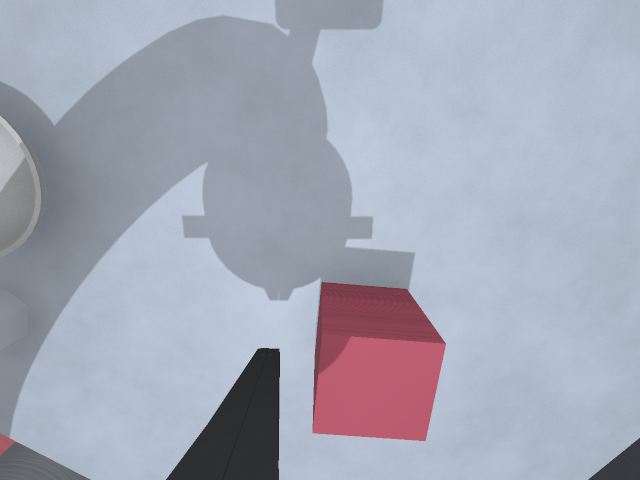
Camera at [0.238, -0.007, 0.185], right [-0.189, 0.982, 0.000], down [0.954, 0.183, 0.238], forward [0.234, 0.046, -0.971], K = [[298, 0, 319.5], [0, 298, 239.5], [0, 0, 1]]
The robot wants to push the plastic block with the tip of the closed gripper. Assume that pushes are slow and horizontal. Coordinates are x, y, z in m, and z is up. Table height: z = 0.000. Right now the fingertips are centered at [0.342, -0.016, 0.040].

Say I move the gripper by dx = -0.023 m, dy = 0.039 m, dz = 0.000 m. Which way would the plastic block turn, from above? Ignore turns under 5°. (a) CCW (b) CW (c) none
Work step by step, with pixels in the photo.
The push goes from [269, 352] to [348, 327].
In the photo, it goes mostly right.
The center of mass is at [366, 350]. Projected to the push's height, it's at [368, 359].
The push's line passes above the center of mass.
Pushing right, above the center of mass, turns it clockwise.
Answer: b
